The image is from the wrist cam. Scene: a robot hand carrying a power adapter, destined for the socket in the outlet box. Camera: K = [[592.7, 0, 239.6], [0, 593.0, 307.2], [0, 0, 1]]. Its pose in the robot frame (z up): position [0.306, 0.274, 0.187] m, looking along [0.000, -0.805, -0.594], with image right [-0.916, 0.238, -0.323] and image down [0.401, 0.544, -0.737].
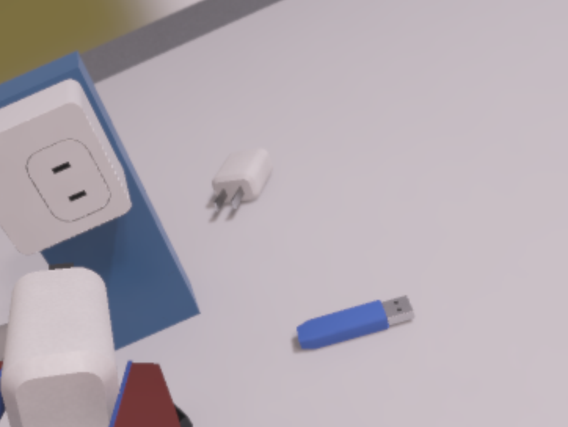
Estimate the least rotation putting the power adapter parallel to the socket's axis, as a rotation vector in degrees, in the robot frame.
[-2, 0, -1]
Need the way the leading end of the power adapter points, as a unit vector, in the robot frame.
[0.03, -1.00, -0.03]
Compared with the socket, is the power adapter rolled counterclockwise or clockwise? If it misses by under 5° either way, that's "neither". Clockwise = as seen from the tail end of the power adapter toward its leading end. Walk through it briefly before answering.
Across its leading end, its midline runs from (52, 287) to (76, 285)
Matched to the socket, that would run from (53, 291) to (75, 281)
So it's rolled about 21° clockwise
Answer: Clockwise
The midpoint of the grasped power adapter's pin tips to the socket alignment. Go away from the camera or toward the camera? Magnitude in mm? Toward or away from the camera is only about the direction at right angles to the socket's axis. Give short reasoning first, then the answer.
Leading end at (64, 286), socket at (69, 182)
Gap along the axis ≈ 84.9 mm
Pushed straight in, it lands at (64, 172)
Its miss has a component of 9.1 px toward the camera
Scale that way ≈ 2.47 px/mm
Offset = 9.1 / 2.47 = 3.7 mm
Answer: Away, 3.7 mm
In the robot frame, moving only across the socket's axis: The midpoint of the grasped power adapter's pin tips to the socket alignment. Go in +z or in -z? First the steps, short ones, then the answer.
Move right ≈ 1.8 mm, along [-0.88, 0.00, -0.47]
Move away from the camera ≈ 3.7 mm, along [0.47, 0.00, -0.88]
z: 1.8 × -0.47 + 3.7 × -0.88 = -4.1 mm
Answer: -z
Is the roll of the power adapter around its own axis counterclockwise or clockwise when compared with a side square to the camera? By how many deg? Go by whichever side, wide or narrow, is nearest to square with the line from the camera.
Counterclockwise, 7°
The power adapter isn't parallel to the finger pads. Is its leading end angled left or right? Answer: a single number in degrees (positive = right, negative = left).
-15
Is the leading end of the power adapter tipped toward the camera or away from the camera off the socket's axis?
Away
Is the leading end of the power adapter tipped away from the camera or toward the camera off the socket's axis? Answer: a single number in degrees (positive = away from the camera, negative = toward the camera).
2
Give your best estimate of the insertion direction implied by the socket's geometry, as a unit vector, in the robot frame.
[0.00, -1.00, 0.00]
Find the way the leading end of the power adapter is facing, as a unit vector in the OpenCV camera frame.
[-0.25, -0.51, 0.82]
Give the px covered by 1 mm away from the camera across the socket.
2.4
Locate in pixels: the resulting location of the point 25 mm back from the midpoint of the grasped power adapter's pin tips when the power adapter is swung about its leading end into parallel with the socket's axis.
(64, 341)
